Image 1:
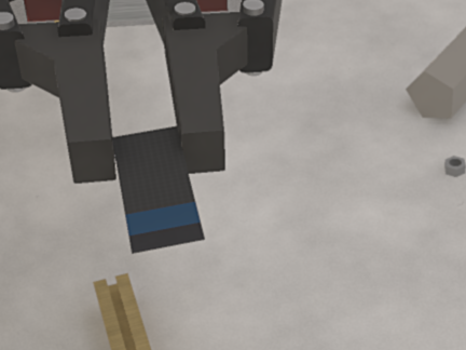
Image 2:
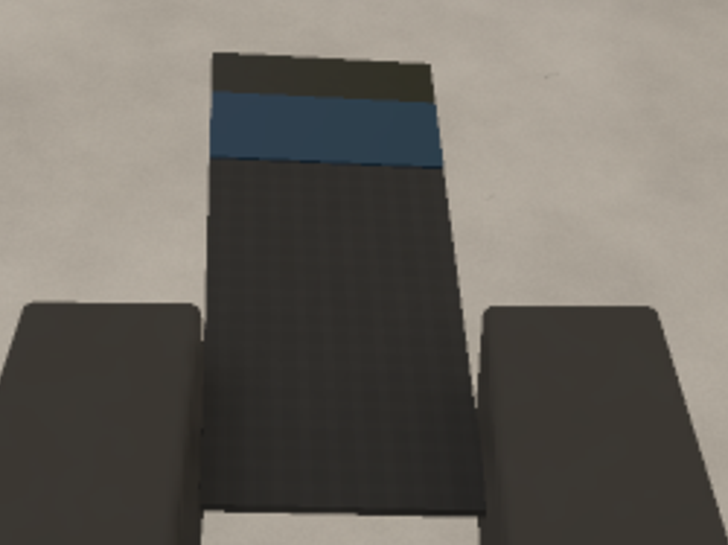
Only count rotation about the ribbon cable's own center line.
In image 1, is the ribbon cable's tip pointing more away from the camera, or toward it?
Toward
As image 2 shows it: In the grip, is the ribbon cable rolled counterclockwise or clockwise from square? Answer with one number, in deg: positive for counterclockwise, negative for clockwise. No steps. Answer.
-5
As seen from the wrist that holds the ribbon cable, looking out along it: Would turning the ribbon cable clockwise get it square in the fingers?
No
